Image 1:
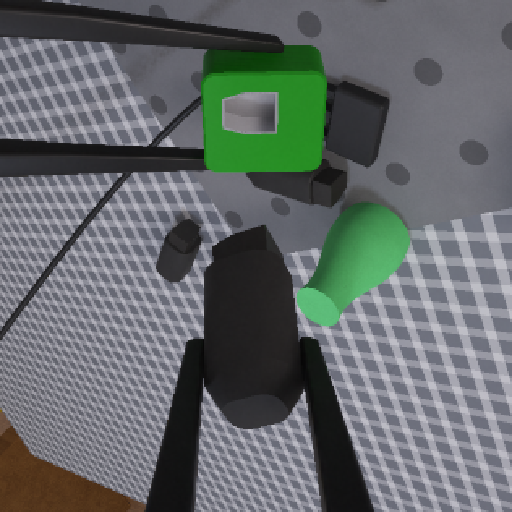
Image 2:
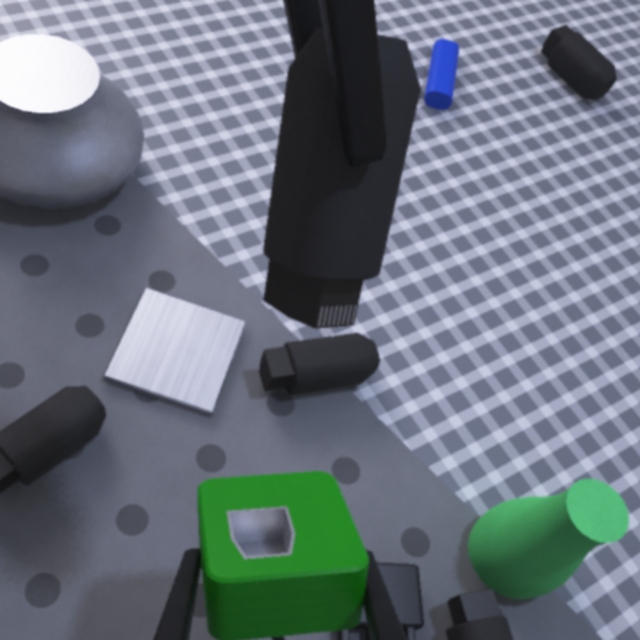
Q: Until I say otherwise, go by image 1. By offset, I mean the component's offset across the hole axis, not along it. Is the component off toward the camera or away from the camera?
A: away from the camera
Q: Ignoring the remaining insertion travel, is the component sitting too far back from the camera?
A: Yes.
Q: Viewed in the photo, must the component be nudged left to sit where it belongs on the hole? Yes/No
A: No
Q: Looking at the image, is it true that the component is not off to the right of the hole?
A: Yes
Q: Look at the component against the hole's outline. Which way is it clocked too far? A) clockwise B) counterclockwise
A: B
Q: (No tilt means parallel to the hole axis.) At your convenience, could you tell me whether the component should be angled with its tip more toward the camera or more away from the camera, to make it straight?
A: Away
